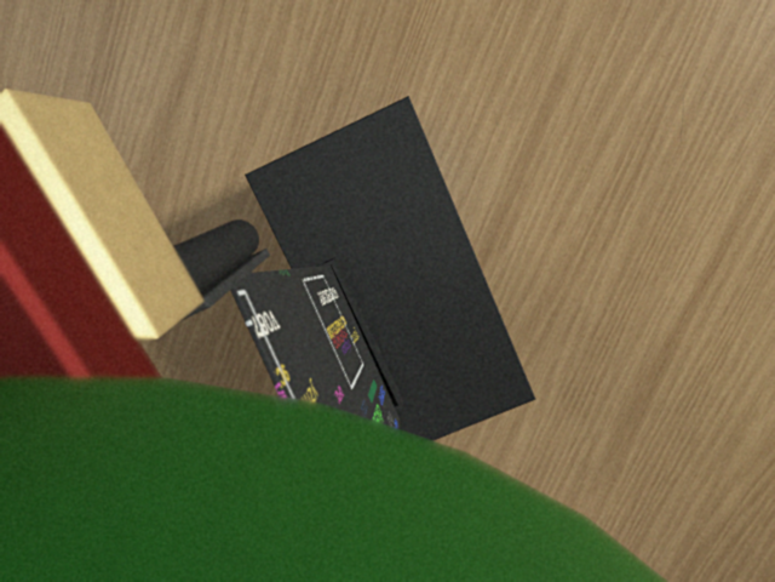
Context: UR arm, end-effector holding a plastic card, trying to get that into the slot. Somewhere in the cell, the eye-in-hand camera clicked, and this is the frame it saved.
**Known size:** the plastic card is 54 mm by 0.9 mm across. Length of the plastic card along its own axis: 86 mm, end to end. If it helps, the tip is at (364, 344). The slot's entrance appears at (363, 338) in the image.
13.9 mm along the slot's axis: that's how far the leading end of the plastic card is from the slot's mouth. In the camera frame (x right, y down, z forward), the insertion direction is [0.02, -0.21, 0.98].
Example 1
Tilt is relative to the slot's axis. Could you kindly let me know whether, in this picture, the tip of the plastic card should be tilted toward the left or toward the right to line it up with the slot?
The tip should be tilted toward the left.
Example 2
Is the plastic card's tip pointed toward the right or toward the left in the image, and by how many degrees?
Toward the right, 3.7°
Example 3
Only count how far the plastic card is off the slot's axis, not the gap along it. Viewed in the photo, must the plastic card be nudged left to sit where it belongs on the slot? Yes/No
Yes
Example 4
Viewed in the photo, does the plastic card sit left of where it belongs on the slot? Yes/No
No
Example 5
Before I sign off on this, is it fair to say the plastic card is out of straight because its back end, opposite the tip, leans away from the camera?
No
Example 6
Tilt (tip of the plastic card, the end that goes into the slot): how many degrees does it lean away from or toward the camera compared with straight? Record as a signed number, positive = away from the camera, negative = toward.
7.5°
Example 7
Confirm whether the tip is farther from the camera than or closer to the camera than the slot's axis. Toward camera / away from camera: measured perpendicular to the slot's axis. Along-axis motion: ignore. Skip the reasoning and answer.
closer
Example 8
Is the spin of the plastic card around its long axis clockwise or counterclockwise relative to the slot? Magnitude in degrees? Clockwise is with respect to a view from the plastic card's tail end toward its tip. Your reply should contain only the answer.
0.0°
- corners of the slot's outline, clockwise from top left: (325, 268), (331, 265), (398, 404), (392, 407)
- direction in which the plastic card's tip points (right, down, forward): [0.05, -0.07, 1.00]
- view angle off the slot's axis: 17.7°
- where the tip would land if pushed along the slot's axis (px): (366, 331)
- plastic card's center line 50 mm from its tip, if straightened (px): (350, 415)
